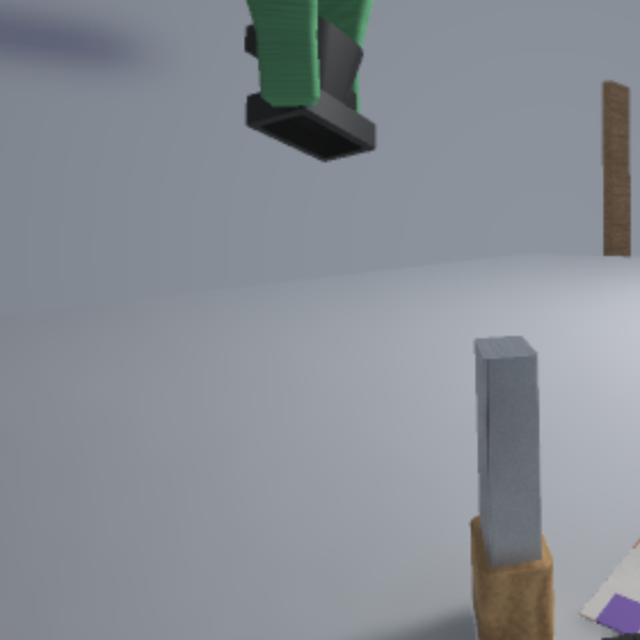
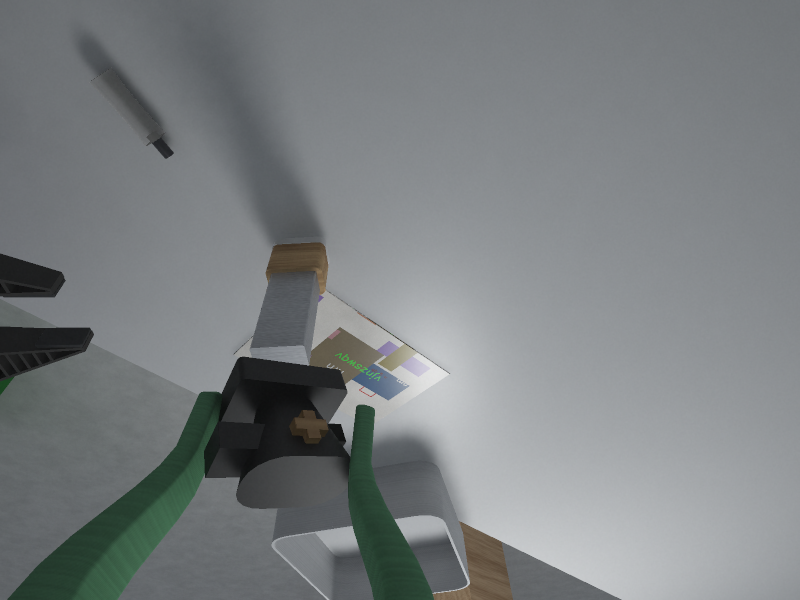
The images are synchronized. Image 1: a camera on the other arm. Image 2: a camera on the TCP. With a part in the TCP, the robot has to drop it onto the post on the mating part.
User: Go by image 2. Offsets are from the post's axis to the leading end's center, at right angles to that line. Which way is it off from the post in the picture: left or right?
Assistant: Right
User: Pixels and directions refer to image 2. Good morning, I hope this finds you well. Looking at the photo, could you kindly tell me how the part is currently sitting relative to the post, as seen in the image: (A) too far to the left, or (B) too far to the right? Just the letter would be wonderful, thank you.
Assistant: B
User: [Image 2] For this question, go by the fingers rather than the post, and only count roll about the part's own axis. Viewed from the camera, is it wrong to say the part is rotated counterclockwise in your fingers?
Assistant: Yes
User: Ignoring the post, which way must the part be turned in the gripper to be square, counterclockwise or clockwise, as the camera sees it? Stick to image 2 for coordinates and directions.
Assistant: It must be turned counterclockwise in the gripper.
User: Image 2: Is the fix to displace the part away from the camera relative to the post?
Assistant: Yes
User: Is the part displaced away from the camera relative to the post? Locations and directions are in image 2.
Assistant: No
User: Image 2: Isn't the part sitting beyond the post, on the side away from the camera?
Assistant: No
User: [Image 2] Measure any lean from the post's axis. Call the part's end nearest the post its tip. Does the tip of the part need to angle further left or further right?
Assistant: Further right
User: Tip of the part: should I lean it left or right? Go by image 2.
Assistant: Right.
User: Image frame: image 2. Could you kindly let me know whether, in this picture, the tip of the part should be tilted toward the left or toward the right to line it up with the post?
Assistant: The tip should be tilted toward the right.
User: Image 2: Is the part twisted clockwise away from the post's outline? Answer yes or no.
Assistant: Yes
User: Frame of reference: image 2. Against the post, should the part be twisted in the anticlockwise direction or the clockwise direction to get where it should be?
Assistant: anticlockwise
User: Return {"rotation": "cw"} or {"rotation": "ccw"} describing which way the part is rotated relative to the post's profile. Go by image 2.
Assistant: {"rotation": "cw"}
